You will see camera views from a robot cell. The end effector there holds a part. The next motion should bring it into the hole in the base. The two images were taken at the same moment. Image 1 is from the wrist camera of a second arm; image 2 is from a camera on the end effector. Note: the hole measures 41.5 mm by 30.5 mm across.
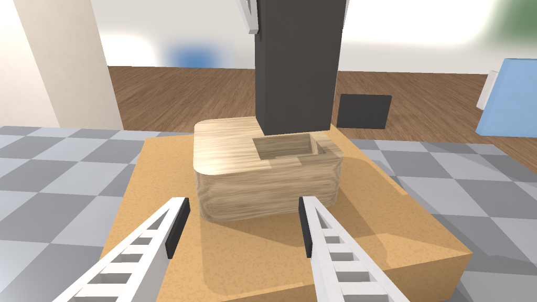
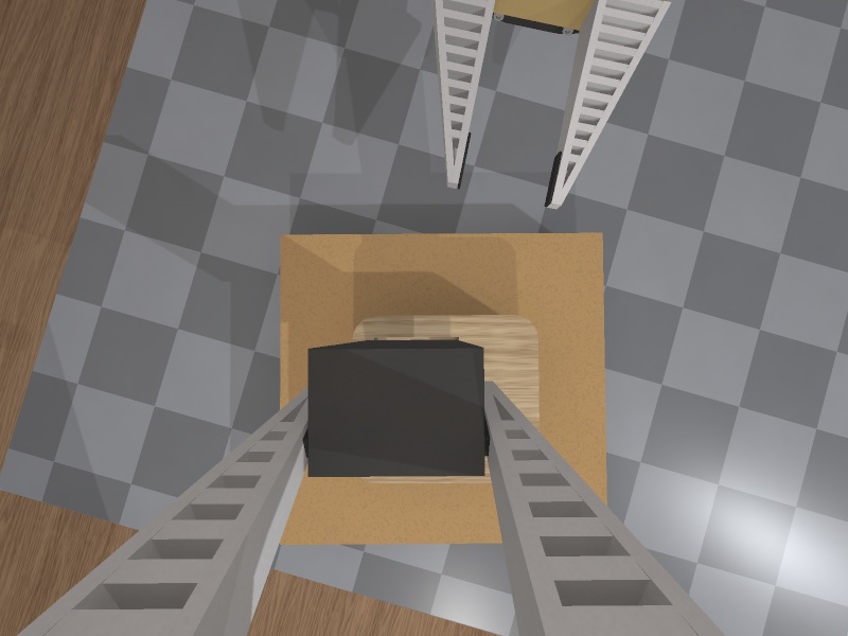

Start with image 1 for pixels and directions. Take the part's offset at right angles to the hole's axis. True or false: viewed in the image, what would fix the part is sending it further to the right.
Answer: False
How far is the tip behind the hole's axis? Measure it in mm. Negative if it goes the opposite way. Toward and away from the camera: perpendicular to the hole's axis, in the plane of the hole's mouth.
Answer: 0.6
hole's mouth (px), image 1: (287, 145)
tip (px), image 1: (290, 123)
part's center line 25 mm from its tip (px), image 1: (293, 83)
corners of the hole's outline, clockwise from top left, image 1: (252, 138), (309, 133), (326, 153), (260, 160)
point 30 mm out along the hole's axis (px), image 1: (289, 100)
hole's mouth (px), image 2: (416, 368)
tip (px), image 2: (412, 372)
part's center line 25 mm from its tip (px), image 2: (408, 380)
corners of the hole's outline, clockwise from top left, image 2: (374, 337), (459, 336), (459, 399), (374, 400)
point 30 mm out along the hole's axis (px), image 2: (414, 376)
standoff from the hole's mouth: 15.1 mm
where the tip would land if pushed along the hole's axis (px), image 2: (413, 368)
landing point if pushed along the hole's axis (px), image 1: (289, 145)
